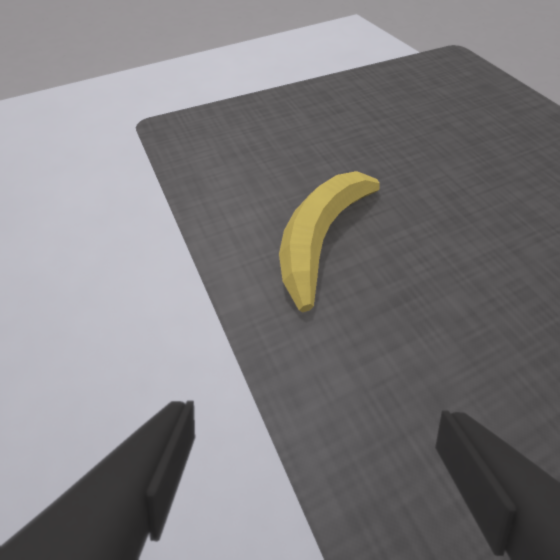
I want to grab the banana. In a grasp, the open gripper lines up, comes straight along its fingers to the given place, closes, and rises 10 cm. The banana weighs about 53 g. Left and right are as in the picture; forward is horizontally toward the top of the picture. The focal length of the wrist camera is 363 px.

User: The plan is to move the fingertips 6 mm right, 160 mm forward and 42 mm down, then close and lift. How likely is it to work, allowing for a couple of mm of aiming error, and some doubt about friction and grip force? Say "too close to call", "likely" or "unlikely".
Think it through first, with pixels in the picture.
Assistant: Open fingertips: (252, 158) and (355, 162)
Their height above the table: 65 mm
Way in: clear.
Between the pads: nothing. They close 50 mm to the side of it.
Answer: unlikely

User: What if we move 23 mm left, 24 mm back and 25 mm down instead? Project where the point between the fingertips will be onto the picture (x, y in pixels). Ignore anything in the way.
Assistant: (228, 537)

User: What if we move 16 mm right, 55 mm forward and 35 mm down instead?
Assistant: (337, 307)

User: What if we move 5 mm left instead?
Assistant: (296, 423)
